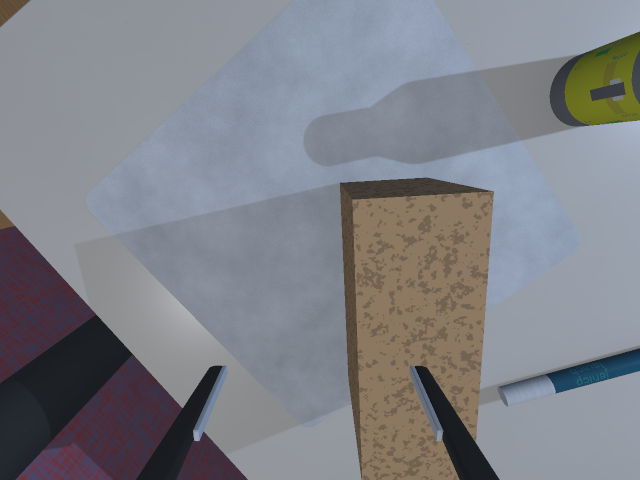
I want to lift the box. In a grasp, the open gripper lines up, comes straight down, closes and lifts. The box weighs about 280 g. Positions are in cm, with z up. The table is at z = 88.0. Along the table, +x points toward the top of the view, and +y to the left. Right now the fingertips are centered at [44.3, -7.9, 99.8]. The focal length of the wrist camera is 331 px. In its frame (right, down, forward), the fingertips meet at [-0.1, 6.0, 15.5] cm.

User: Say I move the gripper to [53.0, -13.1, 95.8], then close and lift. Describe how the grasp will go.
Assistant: The fingers miss it, and close on air.

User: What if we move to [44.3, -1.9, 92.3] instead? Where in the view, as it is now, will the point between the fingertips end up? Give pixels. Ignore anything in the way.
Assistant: [231, 301]

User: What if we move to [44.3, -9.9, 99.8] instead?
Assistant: [360, 369]

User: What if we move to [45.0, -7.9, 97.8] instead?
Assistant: [318, 333]

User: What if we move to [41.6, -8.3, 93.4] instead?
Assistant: [324, 344]

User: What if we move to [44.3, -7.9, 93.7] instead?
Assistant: [318, 310]

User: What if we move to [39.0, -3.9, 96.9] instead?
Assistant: [249, 417]

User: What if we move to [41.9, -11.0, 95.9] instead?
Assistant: [369, 363]

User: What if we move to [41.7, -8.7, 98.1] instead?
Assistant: [333, 392]
